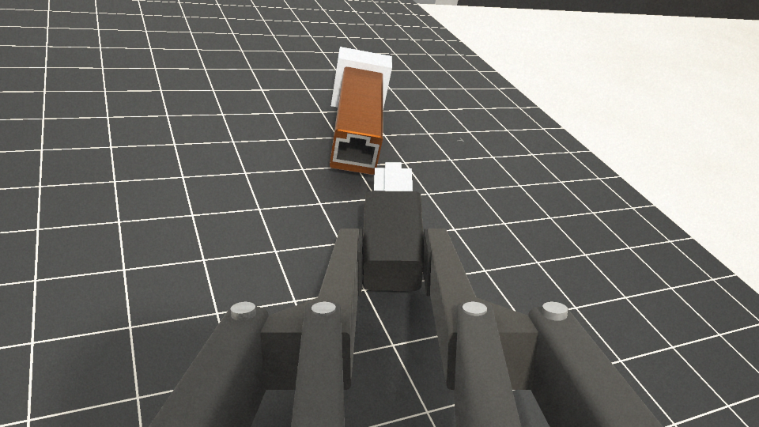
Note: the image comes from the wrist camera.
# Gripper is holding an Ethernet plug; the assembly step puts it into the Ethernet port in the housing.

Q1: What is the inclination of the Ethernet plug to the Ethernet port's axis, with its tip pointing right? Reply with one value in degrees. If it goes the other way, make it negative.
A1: 1

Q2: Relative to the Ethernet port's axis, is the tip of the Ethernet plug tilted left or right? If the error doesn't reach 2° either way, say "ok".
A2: ok

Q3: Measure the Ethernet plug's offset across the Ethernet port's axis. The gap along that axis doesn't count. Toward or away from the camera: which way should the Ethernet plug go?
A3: Toward the camera

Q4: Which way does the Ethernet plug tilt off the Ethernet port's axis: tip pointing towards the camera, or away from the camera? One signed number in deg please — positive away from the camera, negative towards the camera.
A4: -3

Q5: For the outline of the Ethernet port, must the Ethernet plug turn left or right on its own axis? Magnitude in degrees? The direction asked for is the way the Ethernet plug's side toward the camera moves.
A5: right, 11°

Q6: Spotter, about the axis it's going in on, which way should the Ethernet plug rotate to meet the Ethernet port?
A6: Clockwise
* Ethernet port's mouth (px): (355, 153)
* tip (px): (393, 176)
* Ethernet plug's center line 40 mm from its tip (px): (392, 264)
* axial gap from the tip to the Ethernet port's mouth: 10 mm
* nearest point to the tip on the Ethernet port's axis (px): (354, 169)
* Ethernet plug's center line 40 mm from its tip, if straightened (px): (394, 258)
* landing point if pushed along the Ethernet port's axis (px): (392, 159)
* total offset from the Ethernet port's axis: 13 mm
